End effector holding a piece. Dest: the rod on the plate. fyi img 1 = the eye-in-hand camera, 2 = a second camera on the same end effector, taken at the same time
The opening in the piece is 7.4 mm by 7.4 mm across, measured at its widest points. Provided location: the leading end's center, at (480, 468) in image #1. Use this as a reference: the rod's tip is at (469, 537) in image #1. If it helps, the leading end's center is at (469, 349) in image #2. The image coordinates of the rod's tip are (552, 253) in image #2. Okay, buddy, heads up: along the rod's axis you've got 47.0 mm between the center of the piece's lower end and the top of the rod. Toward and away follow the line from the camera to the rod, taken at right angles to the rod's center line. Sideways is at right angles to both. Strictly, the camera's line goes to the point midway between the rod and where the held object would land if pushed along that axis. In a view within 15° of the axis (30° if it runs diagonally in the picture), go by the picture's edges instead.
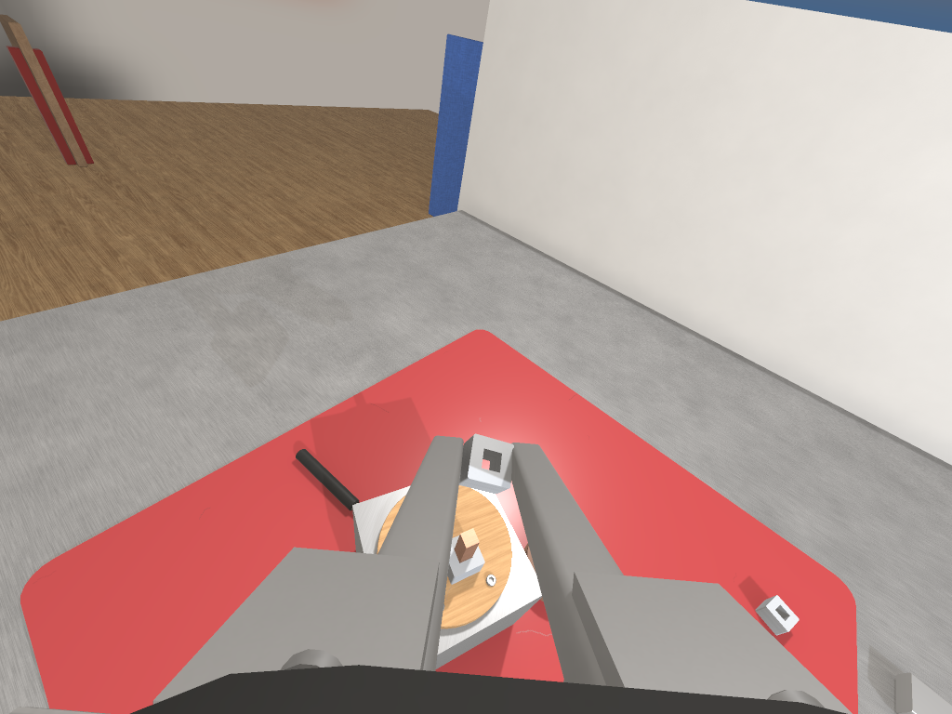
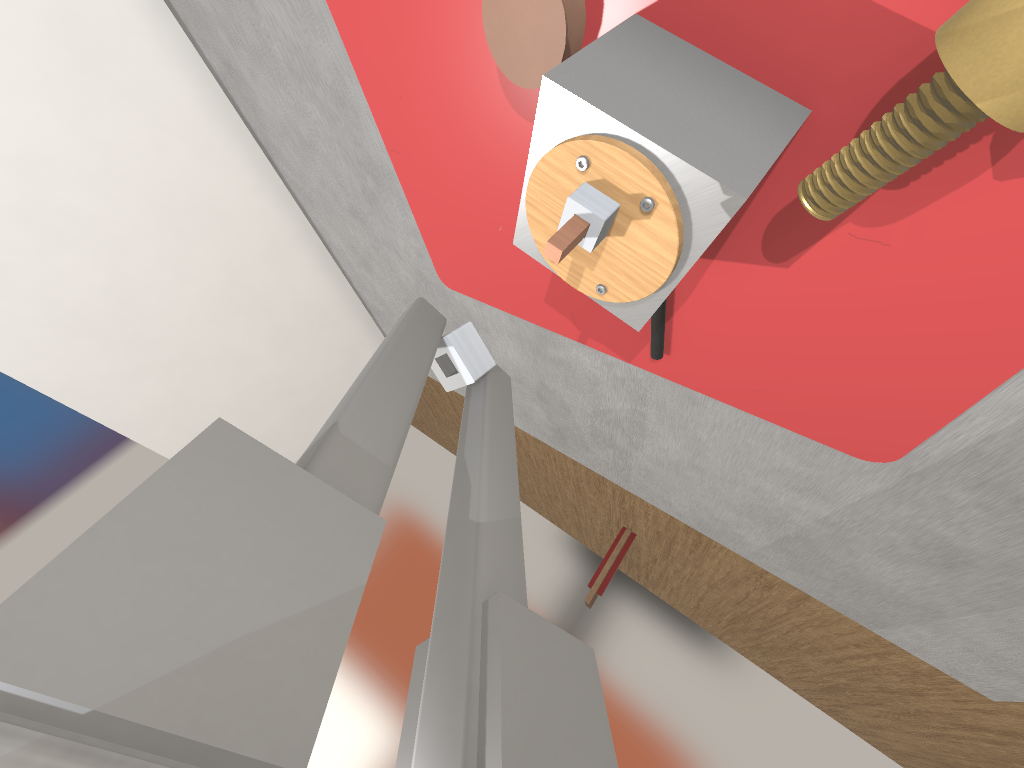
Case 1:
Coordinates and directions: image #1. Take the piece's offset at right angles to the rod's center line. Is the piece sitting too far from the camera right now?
Yes

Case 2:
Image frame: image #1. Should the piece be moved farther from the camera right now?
No

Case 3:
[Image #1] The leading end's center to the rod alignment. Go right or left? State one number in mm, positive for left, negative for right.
-7

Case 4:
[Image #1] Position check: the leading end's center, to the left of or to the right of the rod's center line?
Left

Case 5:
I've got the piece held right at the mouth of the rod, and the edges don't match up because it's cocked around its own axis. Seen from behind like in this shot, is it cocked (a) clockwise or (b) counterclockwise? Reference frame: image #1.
a

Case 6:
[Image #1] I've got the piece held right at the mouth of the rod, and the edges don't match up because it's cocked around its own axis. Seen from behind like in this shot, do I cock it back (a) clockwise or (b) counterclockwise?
b

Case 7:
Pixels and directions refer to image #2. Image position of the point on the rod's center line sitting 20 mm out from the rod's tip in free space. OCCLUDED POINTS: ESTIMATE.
(519, 285)

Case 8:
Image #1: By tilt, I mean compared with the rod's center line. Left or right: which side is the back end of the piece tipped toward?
Right

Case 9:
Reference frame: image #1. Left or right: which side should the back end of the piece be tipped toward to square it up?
Left

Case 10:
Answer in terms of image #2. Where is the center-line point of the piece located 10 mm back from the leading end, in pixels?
(450, 363)

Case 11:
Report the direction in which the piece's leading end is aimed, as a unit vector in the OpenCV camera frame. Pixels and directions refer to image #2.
[0.57, -0.50, 0.65]

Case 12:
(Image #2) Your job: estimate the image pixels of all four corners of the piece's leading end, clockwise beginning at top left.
(443, 335), (471, 320), (497, 364), (468, 375)

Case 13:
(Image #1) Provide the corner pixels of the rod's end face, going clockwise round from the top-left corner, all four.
(460, 533), (473, 528), (479, 542), (466, 548)

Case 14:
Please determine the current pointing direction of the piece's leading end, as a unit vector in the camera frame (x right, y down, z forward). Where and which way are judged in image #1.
[-0.36, 0.48, 0.80]

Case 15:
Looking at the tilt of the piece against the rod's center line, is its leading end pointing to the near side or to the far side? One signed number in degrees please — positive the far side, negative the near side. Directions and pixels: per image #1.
11

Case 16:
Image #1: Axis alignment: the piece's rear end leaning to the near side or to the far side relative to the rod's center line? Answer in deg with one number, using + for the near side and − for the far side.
11

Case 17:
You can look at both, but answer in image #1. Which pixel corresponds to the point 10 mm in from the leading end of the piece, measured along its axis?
(490, 461)

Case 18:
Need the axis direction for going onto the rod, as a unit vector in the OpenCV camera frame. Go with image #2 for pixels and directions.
[0.61, -0.69, 0.39]

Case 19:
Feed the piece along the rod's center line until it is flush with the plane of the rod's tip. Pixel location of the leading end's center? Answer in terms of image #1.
(461, 519)

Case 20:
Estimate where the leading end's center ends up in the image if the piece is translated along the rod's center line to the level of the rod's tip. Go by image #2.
(548, 270)

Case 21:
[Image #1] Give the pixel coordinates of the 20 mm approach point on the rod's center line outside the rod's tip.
(478, 519)

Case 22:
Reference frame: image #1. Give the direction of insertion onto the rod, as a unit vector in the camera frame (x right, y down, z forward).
[-0.19, 0.73, 0.66]
